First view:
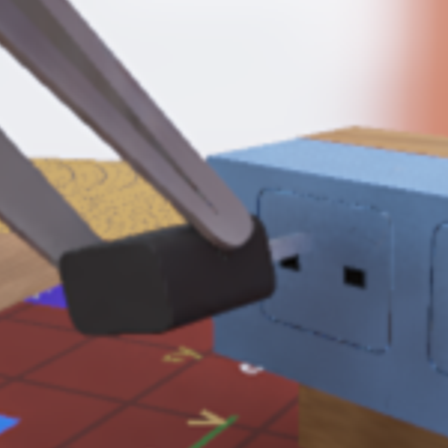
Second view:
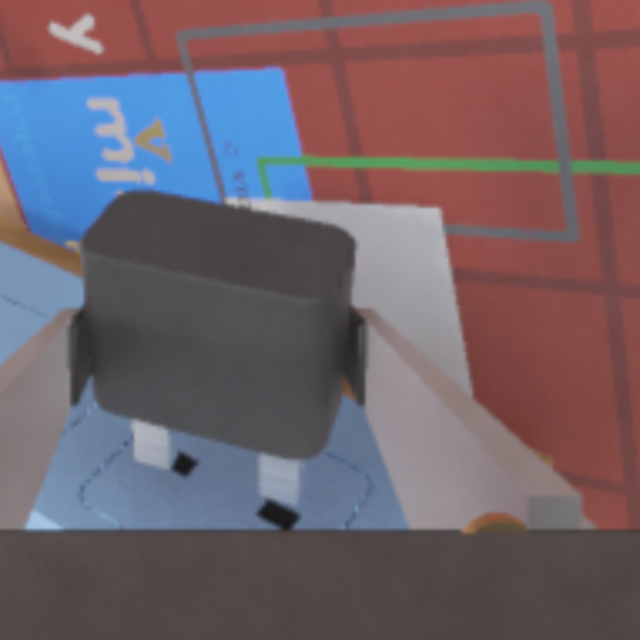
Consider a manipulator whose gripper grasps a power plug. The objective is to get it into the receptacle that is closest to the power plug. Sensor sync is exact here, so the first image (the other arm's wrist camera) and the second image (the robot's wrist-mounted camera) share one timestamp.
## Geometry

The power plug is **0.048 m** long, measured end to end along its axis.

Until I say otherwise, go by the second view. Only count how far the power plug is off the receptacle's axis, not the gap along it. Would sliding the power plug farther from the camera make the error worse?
No

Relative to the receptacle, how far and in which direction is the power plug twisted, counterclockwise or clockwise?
It's twisted 15° counterclockwise.

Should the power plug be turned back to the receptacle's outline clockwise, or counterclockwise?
clockwise

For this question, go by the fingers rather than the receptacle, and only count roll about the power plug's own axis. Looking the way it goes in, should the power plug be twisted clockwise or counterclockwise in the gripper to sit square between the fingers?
It should be twisted counterclockwise in the gripper.

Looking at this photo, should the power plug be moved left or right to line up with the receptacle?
It should be moved right.
